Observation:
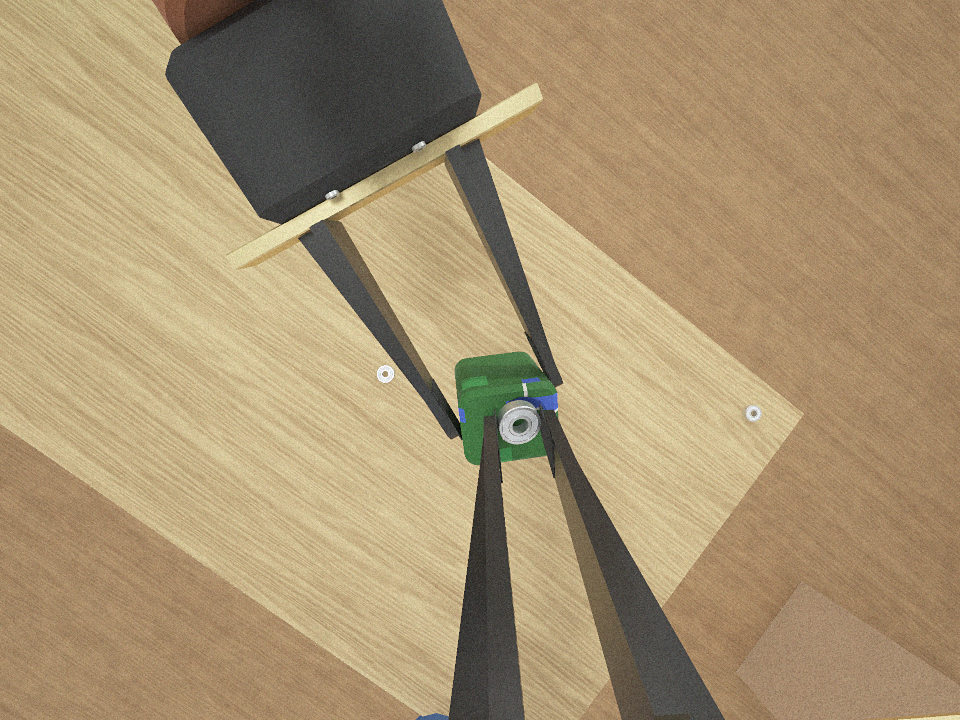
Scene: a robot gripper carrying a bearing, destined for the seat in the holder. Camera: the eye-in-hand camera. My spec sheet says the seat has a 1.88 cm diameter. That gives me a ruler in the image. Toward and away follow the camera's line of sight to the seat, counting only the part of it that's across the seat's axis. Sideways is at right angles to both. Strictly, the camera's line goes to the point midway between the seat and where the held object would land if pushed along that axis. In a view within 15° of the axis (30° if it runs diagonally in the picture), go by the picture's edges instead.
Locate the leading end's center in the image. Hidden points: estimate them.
(516, 419)

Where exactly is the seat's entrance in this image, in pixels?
(523, 418)

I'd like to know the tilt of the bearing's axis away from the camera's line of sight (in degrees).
35

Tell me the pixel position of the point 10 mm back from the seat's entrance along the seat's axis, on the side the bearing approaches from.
(529, 428)

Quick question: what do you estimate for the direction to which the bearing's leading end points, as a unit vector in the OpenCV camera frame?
[-0.18, -0.38, 0.91]

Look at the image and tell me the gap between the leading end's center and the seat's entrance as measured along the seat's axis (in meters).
0.0020

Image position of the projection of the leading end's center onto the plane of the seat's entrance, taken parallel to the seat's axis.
(515, 417)

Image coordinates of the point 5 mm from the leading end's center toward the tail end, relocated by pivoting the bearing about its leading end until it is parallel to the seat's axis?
(519, 424)

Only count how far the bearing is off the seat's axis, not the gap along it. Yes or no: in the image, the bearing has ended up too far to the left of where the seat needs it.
Yes

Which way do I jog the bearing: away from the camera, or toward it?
away

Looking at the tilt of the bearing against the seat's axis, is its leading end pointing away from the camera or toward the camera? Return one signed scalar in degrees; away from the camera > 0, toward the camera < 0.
-7
